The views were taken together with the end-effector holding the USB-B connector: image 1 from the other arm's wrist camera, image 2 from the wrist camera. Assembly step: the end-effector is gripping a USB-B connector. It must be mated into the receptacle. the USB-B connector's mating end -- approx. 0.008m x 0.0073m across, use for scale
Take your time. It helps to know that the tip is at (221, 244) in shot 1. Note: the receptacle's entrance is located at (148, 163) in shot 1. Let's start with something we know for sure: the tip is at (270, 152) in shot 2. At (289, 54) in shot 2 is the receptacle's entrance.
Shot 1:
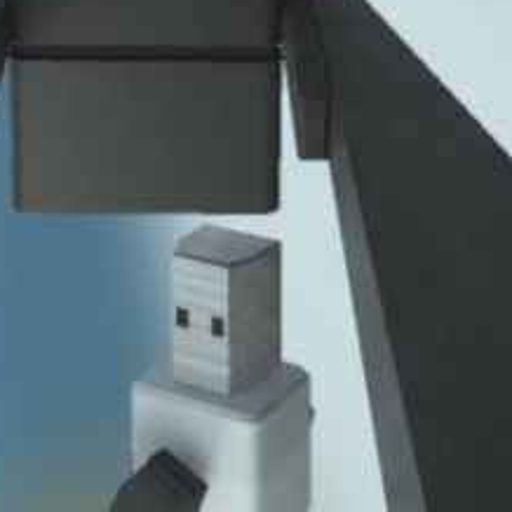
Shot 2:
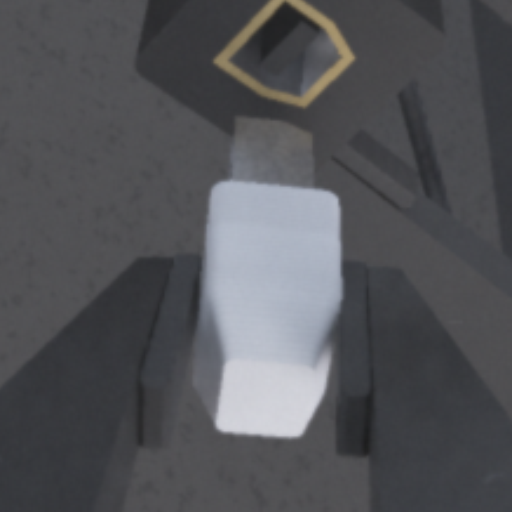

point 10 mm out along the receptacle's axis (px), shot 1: (148, 268)
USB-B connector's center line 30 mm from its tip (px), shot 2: (264, 392)
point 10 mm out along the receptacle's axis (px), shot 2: (285, 114)
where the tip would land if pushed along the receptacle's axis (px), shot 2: (272, 114)
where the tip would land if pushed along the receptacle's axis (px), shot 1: (222, 177)
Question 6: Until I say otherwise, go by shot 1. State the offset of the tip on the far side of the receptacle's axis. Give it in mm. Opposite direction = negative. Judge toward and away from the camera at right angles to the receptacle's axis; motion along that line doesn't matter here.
-3
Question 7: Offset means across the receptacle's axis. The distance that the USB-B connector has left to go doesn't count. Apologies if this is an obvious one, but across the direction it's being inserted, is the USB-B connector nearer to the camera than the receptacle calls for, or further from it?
nearer
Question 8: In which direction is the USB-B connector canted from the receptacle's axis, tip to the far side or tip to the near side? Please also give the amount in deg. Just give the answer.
far side, 3°
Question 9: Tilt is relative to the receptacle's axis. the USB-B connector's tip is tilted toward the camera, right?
no
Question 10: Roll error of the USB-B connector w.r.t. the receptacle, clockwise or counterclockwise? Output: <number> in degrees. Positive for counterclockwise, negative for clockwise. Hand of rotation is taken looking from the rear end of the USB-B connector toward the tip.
32
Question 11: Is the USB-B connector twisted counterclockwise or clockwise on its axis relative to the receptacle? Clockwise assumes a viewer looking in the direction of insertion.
counterclockwise
